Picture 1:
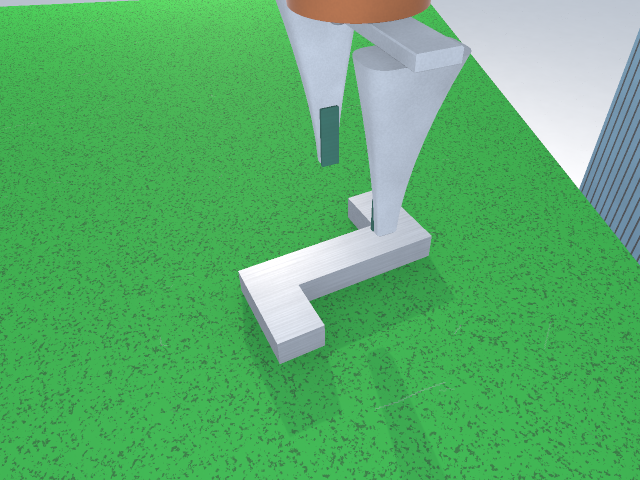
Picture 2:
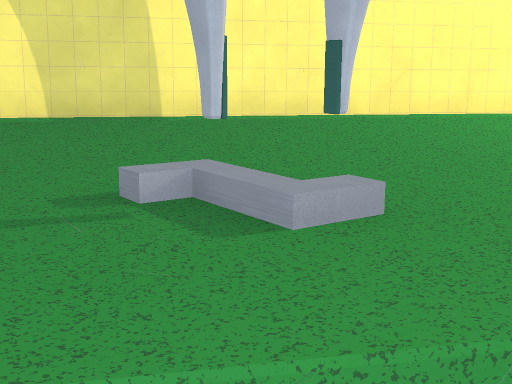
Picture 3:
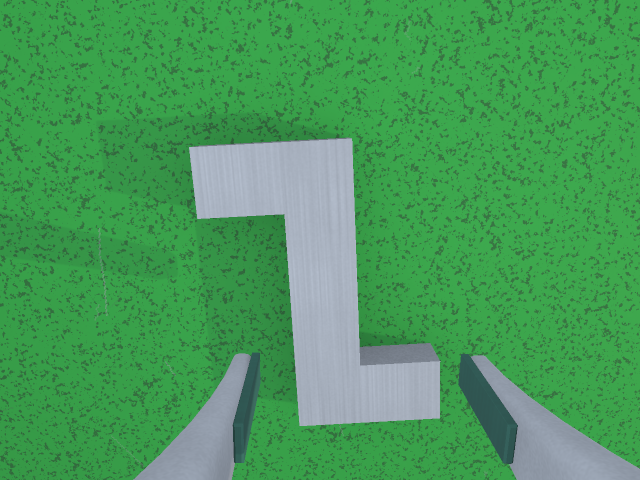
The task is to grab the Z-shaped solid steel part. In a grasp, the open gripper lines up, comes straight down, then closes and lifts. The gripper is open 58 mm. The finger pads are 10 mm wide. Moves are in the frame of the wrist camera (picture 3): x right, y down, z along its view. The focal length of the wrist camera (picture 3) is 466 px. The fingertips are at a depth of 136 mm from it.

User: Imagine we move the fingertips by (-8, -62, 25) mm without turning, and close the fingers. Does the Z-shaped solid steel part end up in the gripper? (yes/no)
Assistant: no
